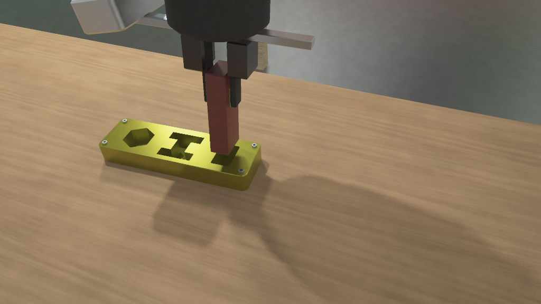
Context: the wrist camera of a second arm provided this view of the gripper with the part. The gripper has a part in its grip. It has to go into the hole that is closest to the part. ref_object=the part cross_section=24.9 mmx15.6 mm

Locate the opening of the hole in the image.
(225, 154)
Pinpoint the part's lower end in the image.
(225, 145)
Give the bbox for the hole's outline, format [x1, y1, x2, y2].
[210, 143, 240, 166]
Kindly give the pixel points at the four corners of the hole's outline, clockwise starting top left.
(222, 143), (240, 146), (228, 166), (210, 162)
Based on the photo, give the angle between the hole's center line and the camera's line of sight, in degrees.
48
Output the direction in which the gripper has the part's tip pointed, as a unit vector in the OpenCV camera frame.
[-0.03, 0.79, 0.61]
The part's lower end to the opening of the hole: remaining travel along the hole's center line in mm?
9.3 mm
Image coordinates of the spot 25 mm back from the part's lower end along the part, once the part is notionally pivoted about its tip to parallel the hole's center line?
(222, 121)
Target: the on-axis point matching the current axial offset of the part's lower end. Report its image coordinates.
(224, 146)
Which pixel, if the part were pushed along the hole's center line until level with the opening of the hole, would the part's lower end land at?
(226, 154)
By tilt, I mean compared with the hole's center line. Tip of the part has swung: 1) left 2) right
1
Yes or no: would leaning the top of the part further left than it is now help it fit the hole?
yes
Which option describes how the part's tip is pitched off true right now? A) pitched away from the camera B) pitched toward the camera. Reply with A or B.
B
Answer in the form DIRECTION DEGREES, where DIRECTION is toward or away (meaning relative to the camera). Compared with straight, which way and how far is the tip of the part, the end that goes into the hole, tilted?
toward 4
